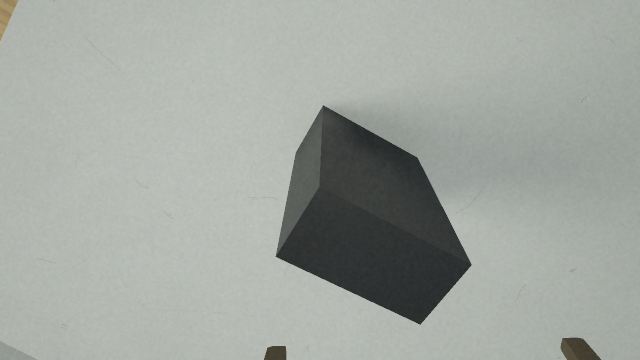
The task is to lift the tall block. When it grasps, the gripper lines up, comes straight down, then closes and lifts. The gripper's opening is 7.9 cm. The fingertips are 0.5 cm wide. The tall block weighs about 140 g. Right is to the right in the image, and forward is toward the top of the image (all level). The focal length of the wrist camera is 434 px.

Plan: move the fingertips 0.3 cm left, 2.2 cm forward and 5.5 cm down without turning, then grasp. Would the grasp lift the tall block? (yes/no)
no

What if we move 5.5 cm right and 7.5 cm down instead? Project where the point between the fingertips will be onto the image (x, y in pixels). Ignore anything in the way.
[512, 218]

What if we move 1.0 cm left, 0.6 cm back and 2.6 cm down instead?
[377, 303]

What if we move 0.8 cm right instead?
[449, 346]

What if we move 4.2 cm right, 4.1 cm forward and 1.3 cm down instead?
[579, 202]
